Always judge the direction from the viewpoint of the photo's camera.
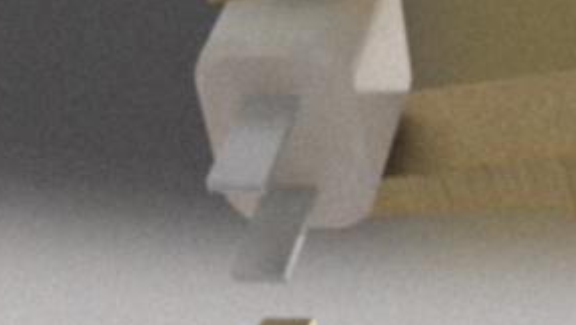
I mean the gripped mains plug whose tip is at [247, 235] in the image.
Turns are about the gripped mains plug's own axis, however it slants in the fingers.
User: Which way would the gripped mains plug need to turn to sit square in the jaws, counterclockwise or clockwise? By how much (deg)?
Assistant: 11.0° counterclockwise
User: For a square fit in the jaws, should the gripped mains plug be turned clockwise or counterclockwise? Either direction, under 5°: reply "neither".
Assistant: Counterclockwise
